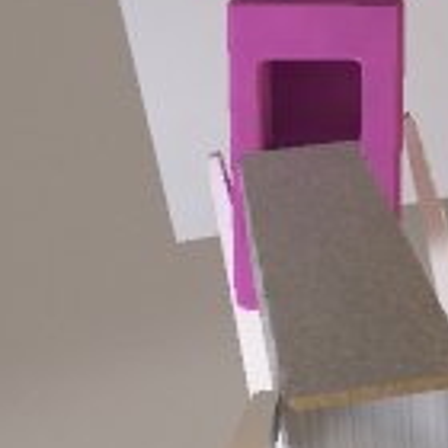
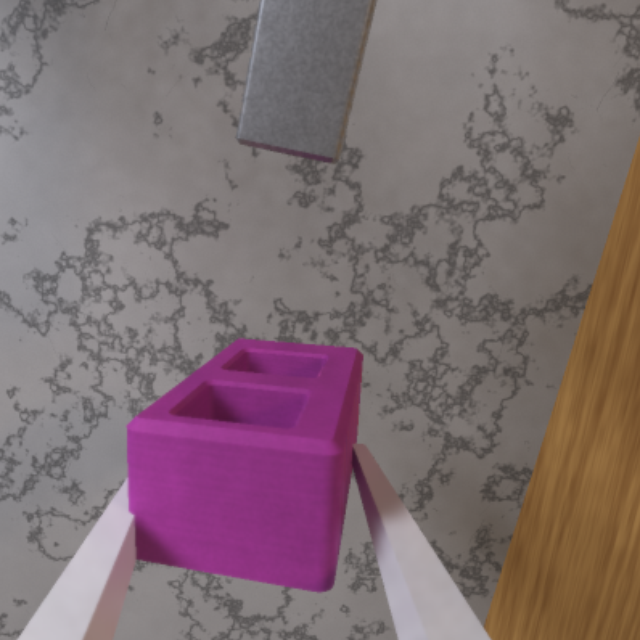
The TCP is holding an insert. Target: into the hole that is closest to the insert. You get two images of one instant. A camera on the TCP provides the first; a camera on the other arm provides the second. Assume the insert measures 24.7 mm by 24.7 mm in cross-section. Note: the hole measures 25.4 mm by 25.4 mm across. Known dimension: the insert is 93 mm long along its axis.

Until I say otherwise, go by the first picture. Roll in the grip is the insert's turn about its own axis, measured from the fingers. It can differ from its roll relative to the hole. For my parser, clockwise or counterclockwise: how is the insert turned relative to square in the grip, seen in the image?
counterclockwise
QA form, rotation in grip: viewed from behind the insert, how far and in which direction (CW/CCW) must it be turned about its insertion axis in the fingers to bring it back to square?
4° CW
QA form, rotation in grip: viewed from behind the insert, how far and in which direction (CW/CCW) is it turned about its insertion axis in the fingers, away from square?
4° CCW
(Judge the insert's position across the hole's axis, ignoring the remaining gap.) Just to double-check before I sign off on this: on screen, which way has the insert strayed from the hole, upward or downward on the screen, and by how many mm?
Downward, 6 mm
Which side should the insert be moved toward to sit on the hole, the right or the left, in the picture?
left
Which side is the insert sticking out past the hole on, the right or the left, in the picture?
right
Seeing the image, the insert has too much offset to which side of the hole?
The right
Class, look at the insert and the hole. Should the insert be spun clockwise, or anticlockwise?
clockwise
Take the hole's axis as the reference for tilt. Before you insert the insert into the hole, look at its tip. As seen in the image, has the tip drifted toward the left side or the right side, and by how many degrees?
The left side, 11 degrees
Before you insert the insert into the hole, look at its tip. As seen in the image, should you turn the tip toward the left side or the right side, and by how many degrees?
The right side, 11 degrees
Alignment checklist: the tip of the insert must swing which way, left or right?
right
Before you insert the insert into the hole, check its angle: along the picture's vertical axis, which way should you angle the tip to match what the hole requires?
Down
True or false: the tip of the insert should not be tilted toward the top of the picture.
True
